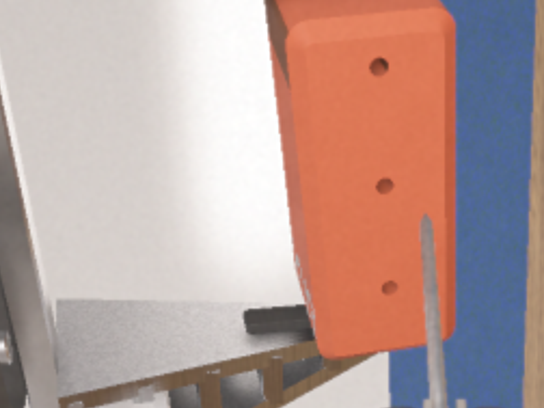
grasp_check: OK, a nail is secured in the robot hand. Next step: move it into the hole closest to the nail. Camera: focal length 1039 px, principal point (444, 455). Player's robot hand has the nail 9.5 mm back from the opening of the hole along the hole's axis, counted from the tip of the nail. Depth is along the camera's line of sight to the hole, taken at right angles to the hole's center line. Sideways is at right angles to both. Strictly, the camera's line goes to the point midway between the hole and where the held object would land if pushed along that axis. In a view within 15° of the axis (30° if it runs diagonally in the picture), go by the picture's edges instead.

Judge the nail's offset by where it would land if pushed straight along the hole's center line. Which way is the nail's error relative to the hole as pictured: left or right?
Right
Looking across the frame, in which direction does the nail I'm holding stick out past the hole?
To the right.
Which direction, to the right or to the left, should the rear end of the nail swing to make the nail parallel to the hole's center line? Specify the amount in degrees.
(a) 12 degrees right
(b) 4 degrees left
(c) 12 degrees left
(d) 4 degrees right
a
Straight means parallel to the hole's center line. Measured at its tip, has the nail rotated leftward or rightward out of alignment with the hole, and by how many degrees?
Rightward, 12°
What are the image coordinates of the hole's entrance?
(384, 186)
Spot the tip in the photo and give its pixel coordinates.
(425, 213)
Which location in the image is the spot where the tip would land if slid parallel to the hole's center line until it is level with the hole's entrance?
(409, 182)
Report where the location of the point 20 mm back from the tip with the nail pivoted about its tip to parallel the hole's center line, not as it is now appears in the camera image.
(463, 288)
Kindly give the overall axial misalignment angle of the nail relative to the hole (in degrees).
12
